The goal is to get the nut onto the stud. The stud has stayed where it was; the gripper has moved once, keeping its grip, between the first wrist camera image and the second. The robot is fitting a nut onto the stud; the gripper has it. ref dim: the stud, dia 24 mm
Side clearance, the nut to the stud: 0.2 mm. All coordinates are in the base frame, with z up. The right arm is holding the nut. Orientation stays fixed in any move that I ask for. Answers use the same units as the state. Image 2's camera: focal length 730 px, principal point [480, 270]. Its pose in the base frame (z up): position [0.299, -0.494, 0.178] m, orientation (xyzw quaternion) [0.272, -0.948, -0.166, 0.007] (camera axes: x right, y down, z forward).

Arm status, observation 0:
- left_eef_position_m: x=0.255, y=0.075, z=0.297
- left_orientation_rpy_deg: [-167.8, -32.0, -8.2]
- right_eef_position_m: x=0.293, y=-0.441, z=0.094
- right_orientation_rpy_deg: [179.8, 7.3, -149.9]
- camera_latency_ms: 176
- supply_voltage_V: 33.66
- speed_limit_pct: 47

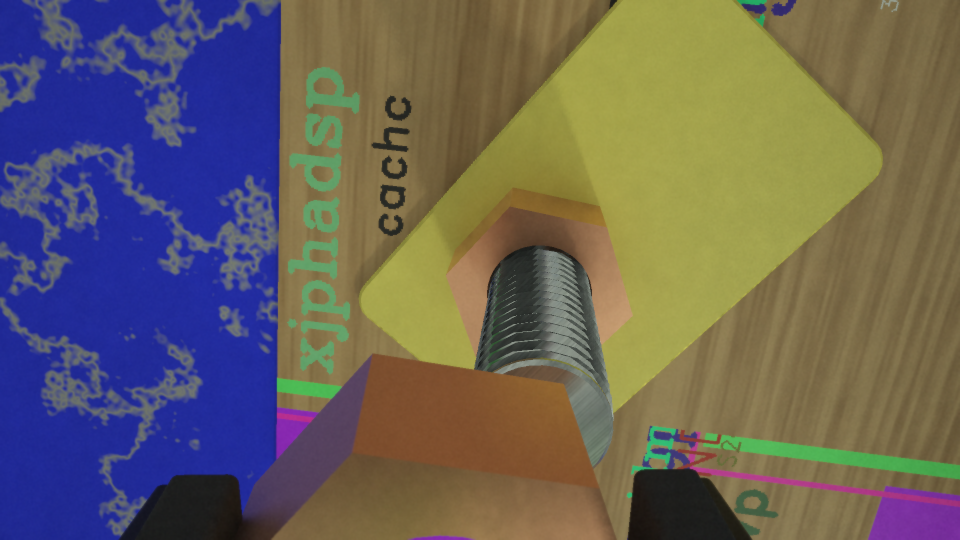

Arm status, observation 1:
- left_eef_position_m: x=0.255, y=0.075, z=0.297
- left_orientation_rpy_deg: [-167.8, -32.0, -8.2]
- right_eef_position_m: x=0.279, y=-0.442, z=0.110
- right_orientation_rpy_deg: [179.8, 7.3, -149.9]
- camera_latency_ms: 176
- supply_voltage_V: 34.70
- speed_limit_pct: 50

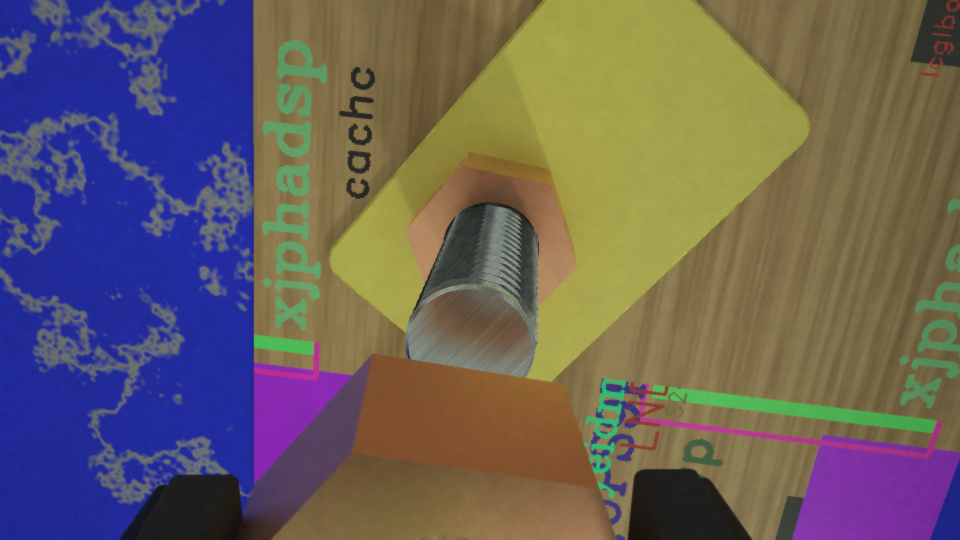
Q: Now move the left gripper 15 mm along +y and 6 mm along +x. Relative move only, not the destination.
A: x=0.006, y=0.015, z=0.000
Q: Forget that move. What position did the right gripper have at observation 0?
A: x=0.293, y=-0.441, z=0.094
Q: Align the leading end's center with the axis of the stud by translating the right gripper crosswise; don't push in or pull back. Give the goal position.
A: x=0.280, y=-0.444, z=0.110
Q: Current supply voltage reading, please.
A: 34.70 V
